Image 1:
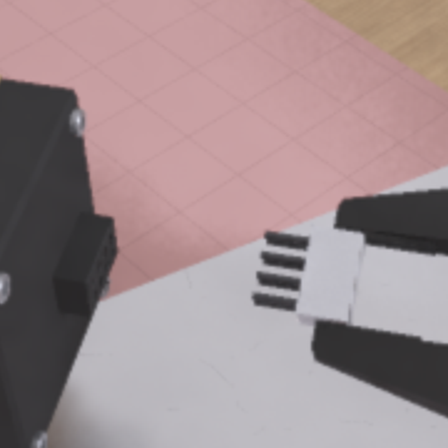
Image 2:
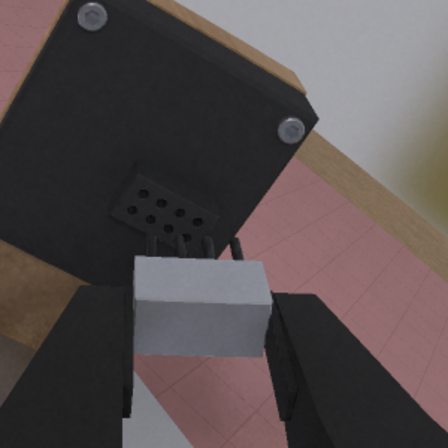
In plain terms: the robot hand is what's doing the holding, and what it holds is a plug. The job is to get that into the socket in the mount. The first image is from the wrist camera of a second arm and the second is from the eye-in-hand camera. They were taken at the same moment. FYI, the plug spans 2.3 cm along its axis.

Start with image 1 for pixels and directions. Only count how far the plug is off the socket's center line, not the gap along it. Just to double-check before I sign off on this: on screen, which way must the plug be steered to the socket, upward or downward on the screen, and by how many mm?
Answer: Downward, 6 mm

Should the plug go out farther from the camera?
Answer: Yes
